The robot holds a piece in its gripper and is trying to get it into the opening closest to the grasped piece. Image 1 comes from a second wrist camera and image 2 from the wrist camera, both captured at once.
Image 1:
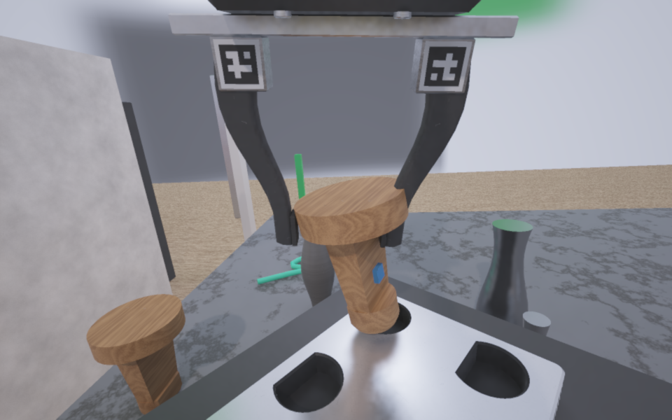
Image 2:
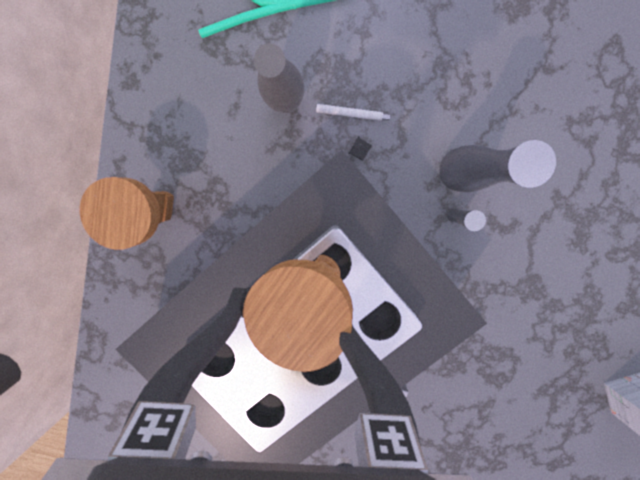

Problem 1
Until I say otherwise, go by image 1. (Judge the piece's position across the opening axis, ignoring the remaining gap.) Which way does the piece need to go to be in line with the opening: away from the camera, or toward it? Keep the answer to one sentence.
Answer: It needs to go away from the camera.
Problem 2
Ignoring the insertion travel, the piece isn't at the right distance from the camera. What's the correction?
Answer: Move it farther from the camera.
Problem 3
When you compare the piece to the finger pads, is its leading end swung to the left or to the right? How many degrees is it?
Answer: Right, 13 degrees
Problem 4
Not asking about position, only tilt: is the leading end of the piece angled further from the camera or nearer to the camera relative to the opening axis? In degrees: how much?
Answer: Further, 3 degrees
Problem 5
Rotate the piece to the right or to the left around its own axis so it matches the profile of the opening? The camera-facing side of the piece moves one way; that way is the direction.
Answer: Left
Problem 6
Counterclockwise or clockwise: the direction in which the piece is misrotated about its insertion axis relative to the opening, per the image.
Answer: counterclockwise
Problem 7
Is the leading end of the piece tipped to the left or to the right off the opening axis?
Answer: Right
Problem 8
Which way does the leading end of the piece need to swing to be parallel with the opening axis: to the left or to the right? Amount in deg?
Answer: Left, 8 degrees
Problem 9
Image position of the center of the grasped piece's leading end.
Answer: (374,317)
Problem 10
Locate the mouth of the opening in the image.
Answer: (383,315)
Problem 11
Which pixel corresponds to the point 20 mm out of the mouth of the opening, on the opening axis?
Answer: (382,283)
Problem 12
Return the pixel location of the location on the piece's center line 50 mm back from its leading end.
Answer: (356,232)
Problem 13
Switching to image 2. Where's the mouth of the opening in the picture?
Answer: (329,263)
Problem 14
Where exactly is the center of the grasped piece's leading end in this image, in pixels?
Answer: (320,272)
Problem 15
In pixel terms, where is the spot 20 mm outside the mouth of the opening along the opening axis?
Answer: (330,272)
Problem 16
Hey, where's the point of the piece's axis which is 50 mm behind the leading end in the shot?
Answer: (305,303)
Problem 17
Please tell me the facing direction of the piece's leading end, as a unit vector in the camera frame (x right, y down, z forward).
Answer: [0.17, -0.16, 0.97]
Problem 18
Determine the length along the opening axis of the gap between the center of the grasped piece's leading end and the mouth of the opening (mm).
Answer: 3.5 mm
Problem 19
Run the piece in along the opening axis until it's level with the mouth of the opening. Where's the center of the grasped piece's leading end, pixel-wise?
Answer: (320,271)
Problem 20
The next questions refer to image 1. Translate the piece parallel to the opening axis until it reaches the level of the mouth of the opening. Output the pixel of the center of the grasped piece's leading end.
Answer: (374,322)
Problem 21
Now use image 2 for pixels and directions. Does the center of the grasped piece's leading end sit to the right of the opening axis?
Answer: No
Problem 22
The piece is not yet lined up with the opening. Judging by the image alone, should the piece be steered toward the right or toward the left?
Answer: Toward the right
